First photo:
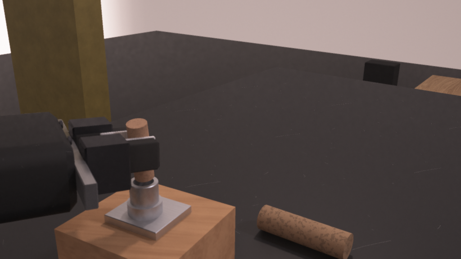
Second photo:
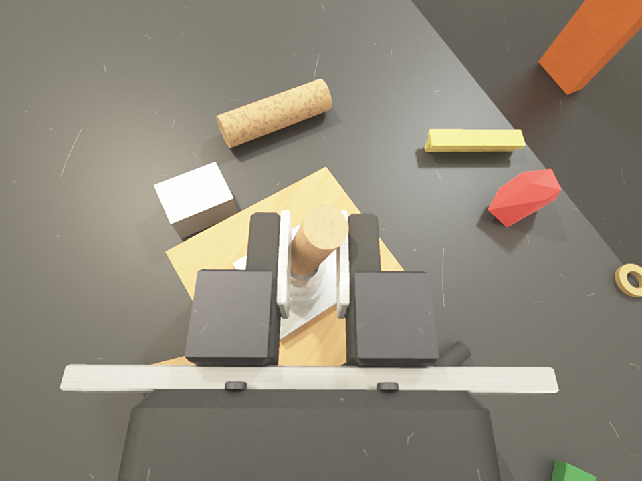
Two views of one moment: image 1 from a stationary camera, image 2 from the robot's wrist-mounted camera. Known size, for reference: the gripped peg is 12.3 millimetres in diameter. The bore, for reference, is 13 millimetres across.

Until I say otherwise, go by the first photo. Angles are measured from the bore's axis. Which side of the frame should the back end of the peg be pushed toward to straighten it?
Right
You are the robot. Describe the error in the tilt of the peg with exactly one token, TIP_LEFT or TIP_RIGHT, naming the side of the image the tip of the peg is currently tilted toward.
TIP_RIGHT
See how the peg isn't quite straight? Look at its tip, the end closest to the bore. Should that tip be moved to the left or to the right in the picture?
Left
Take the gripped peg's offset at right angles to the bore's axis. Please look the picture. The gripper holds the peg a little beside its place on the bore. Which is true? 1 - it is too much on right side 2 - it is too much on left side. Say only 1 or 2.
1
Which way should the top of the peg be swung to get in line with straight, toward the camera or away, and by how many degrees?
Away from the camera, 8.9°
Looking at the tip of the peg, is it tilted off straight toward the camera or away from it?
Away
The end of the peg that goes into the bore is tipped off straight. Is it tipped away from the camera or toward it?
away
